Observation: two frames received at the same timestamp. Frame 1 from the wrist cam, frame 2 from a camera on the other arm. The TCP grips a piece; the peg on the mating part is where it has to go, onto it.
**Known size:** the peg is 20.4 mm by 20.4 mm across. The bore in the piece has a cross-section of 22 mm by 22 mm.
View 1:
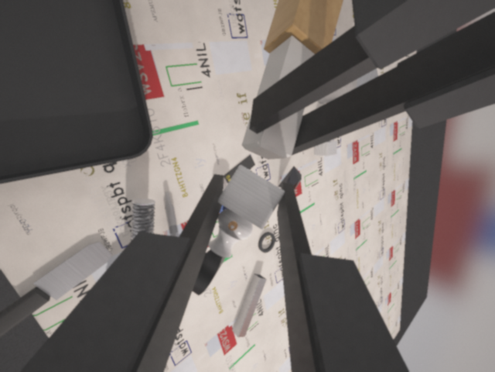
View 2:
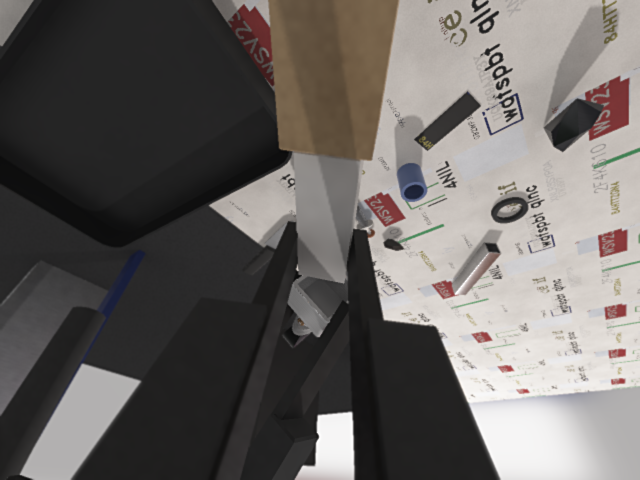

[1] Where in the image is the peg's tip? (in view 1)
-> (264, 153)
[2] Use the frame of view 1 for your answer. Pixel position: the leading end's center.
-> (261, 181)
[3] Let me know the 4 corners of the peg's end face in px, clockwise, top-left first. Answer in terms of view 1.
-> (245, 149), (260, 146), (285, 158), (267, 159)
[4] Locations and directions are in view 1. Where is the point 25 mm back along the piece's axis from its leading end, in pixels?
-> (236, 221)
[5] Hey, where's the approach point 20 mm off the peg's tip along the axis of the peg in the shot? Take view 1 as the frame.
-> (254, 188)
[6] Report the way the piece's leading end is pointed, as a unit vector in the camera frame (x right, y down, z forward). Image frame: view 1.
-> [0.53, -0.84, 0.11]
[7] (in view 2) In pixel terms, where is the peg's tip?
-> (325, 264)
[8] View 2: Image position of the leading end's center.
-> (328, 287)
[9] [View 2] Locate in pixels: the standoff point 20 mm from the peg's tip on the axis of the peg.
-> (324, 290)
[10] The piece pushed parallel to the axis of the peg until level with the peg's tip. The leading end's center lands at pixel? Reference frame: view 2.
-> (329, 267)
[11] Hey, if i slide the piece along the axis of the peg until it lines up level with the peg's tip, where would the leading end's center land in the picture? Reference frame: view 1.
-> (269, 155)
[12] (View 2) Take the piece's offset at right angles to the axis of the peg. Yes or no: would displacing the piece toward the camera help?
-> No
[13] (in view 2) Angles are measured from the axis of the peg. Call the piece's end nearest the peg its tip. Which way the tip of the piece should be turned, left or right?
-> It should be turned to the left.
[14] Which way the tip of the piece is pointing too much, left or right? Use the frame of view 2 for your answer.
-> It points too much to the right.
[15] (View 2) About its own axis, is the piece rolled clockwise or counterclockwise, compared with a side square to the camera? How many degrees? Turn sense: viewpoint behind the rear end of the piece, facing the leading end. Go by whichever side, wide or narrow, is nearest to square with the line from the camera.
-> 19 degrees counterclockwise
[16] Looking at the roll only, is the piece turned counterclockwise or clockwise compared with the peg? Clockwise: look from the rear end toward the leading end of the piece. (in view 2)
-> counterclockwise
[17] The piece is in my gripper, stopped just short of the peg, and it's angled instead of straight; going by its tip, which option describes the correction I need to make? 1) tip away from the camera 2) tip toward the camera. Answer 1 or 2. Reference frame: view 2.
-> 1
